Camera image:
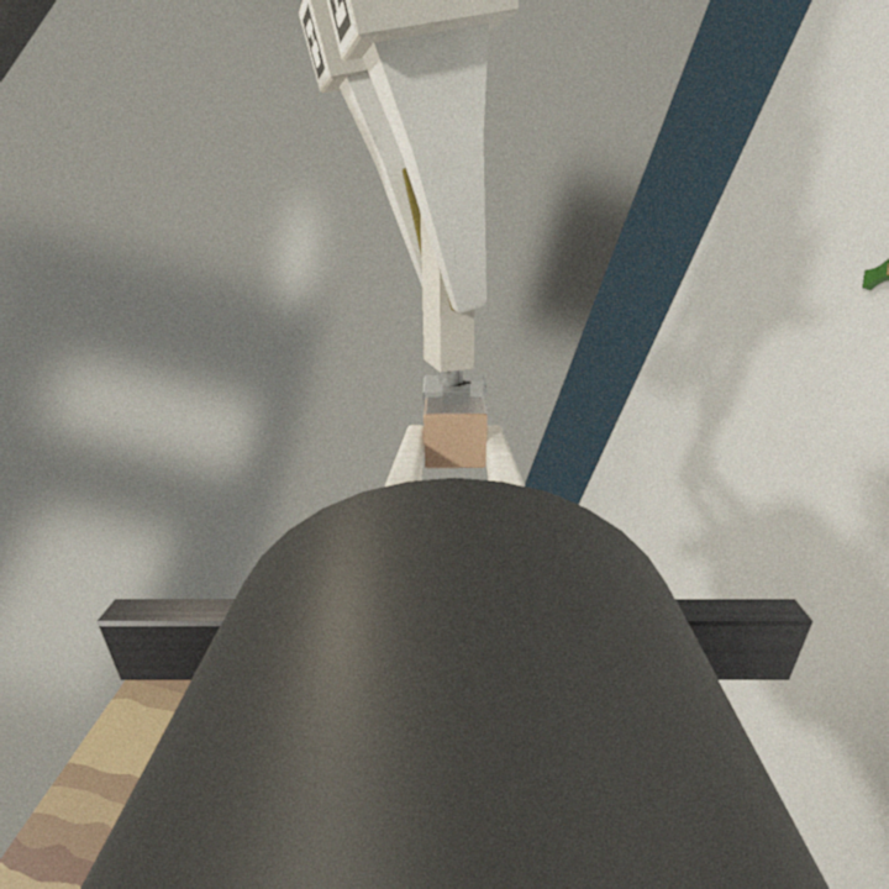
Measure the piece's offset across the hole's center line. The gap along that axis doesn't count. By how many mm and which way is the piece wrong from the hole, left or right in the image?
1.8 mm left

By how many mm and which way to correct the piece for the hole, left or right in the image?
1.8 mm right
